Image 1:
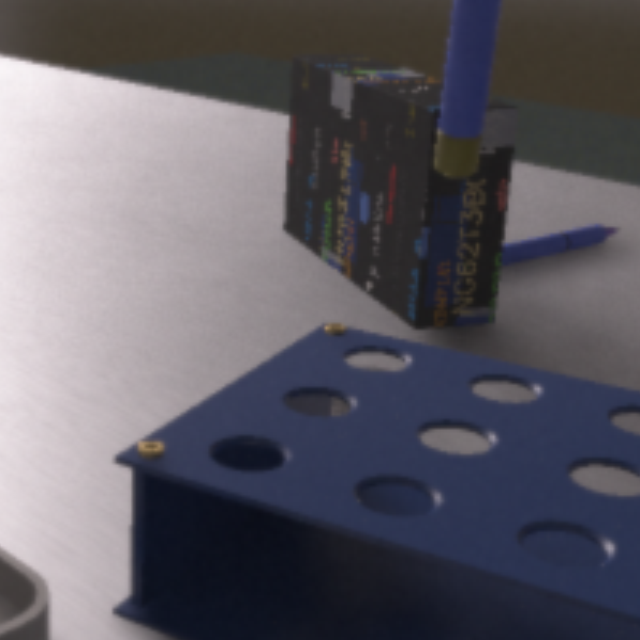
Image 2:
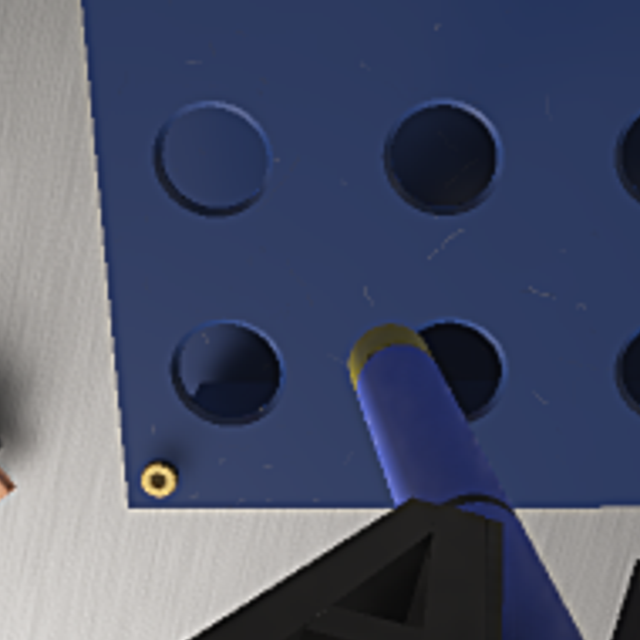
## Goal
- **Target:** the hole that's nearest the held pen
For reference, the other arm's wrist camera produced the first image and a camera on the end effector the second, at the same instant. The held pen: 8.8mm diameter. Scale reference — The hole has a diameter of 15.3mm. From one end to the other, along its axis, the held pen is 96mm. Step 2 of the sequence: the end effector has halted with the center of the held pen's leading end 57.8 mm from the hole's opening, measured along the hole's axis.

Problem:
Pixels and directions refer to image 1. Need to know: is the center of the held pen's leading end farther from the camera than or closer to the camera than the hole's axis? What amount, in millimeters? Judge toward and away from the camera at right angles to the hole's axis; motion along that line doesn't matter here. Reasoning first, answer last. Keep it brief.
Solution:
Image 1: leading end at x=455, y=170, hole at x=456, y=436
Image 2: leading end at x=388, y=360, hole at x=443, y=158
Let g be the gap along the axis, d the offset away from image 1's camera, and s the offset to the right in image 1
s ≈ -5.7 mm
In image 1 it looks 54.2 mm out along the axis: 0.91 g + 0.41 d = 54.2
In image 2 it looks 0.2 mm across the axis (right is positive): -0.82 d - 0.58 s = 0.2
Solving: g = 57.9 mm, d = 3.8 mm
So: 3.8 mm farther
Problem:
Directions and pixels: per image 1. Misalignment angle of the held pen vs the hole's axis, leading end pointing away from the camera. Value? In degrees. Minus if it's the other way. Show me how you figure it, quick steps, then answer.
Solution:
If it were straight, the held pen would be seen about 78° from end-on
It's seen about 63° from end-on
Its back end leans 78 - 63 = 15° closer to the camera, so its leading end points farther from the camera
So: 15
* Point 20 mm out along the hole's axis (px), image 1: x=465, y=350
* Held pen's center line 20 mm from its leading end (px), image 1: x=467, y=80
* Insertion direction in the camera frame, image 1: [-0.03, 0.95, 0.32]
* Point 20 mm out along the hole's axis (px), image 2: x=431, y=200
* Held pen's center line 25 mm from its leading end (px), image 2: x=420, y=433
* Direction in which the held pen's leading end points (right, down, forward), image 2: [-0.21, -0.16, 0.96]
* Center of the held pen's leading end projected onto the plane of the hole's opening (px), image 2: x=432, y=202
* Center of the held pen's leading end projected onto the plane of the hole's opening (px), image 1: x=430, y=426
